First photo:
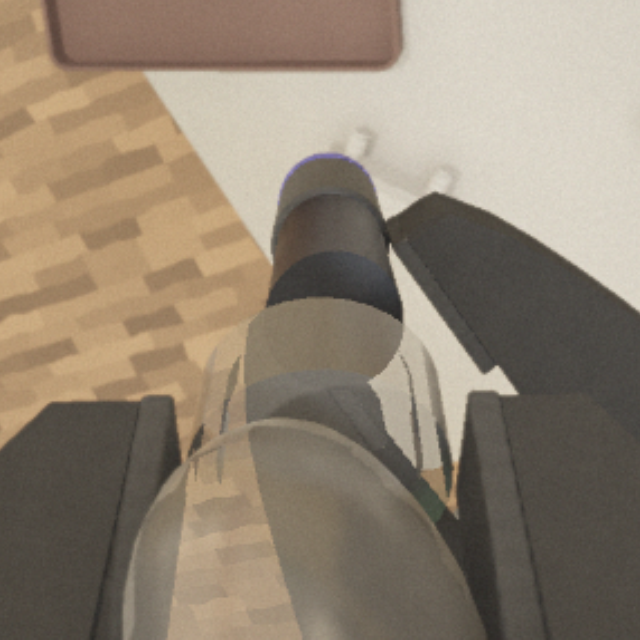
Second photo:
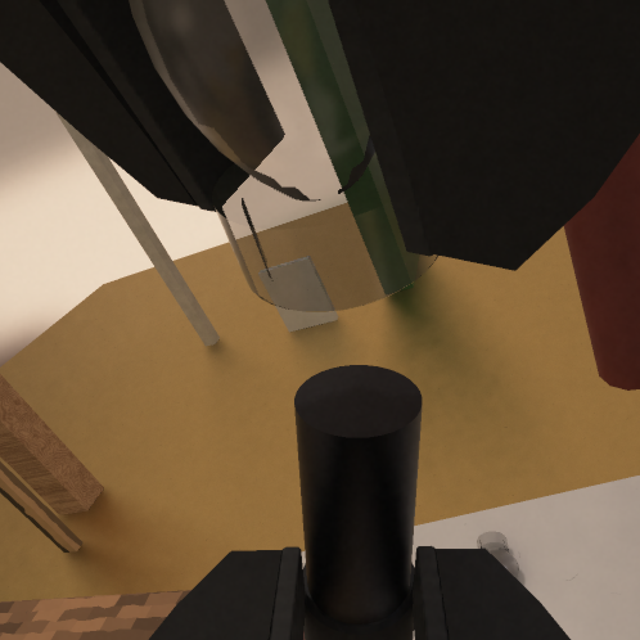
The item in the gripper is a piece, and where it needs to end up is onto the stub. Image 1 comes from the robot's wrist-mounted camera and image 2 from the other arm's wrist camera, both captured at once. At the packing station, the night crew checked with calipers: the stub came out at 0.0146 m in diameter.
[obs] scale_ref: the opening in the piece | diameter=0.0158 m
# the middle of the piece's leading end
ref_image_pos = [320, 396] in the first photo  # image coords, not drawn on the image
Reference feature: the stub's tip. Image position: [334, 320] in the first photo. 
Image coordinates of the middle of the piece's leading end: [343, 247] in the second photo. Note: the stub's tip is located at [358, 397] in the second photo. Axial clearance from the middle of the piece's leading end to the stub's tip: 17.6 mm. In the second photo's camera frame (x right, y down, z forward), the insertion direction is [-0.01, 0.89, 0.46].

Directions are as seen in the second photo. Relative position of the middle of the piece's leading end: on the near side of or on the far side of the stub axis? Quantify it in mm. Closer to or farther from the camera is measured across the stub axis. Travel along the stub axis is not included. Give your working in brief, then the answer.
The second photo: leading end at [343, 247], stub at [358, 397]
The first photo: leading end at [320, 396], stub at [334, 320]
Let g be the gap along the axis, d the offset away from the second photo's camera, and s the offset to the right in the second photo
s ≈ -1.5 mm
In the second photo it looks 14.9 mm out along the axis: 0.83 g + 0.56 d + 0.01 s = 14.9
In the first photo it looks 6.0 mm out along the axis: 0.32 g - 0.79 d - 0.52 s = 6.0
Solving: g = 17.6 mm, d = 0.5 mm
Final answer: Far side, 0.5 mm
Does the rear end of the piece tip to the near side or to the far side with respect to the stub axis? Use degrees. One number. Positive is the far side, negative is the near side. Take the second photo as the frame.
-15
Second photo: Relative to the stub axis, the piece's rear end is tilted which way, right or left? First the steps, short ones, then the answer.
Leading end at [343, 247]
20 mm back along its center line: [285, 19]
If it were straight, that would be at [339, 10]
The difference has a component of 50.3 px left
At about 12.92 px/mm, that's 50.3 / 12.92 = 3.9 mm
Its rear end leans asin(3.9 / 20) = 11° that way, so its leading end points right
Final answer: Left
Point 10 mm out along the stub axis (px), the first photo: [336, 357]
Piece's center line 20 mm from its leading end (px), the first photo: [319, 625]
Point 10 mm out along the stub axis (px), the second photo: [358, 318]
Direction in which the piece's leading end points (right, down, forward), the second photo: [0.18, 0.72, 0.67]
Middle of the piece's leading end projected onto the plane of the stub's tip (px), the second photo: [345, 394]
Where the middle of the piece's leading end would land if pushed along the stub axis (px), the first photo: [319, 324]
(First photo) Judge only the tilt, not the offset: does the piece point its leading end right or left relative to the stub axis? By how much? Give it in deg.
Right, 1 degree
